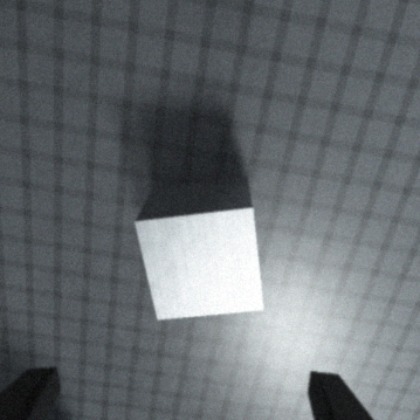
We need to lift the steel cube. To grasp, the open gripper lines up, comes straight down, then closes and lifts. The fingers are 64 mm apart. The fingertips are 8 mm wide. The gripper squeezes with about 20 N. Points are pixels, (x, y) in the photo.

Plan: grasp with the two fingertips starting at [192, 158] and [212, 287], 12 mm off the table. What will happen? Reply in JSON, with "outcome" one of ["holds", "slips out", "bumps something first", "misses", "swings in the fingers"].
{"outcome": "holds"}
